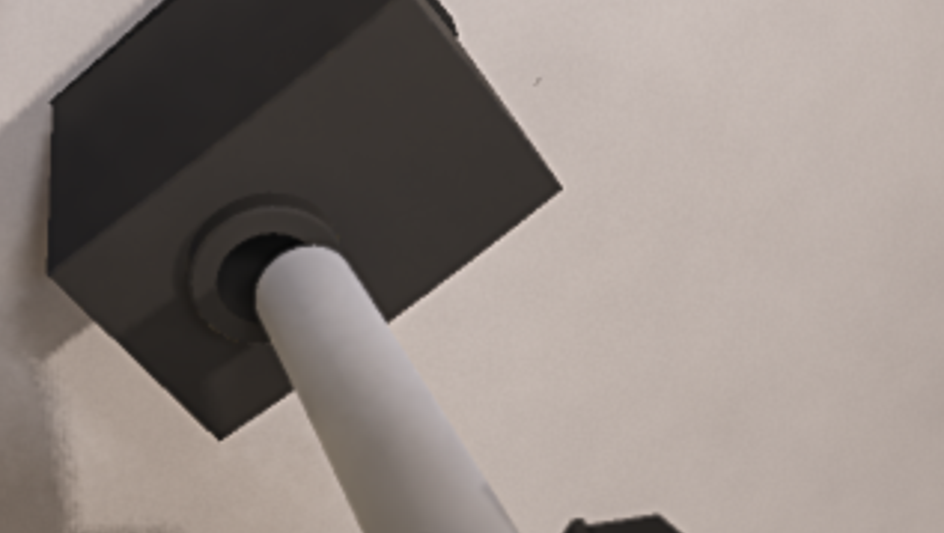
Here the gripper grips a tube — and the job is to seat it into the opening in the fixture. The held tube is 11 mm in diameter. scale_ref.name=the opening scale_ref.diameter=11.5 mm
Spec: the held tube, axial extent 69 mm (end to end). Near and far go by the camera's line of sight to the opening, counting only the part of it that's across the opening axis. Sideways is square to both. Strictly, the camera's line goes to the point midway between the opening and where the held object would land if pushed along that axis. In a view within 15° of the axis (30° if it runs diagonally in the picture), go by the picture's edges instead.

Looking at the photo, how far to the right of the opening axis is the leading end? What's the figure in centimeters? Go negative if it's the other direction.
+0.3
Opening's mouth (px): [268, 279]
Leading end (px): [304, 292]
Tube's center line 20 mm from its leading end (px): [358, 387]
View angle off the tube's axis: 32°
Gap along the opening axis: 0.3 cm
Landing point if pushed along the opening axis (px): [301, 279]
